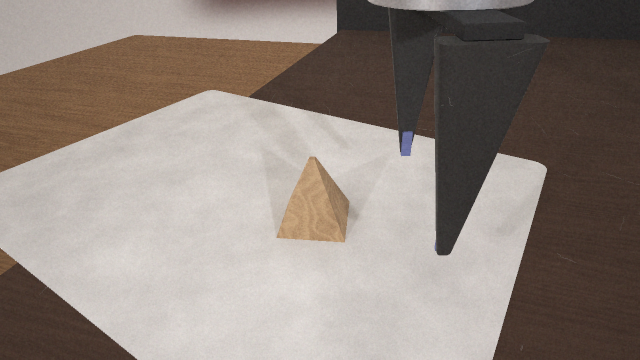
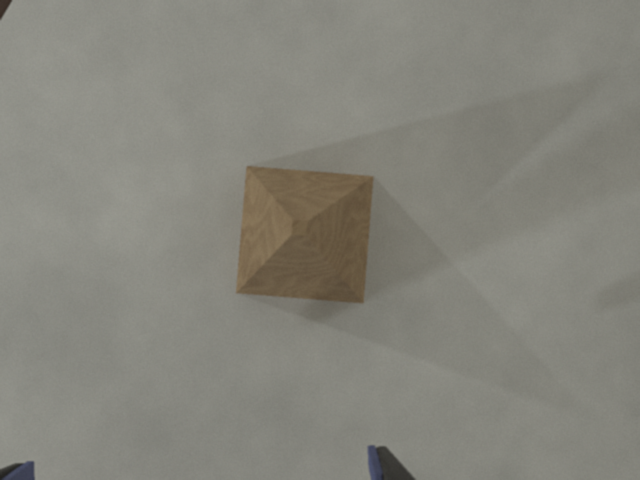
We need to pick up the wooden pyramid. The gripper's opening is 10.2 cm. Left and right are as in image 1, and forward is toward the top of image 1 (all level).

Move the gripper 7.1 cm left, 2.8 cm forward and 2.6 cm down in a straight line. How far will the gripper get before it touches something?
All the way
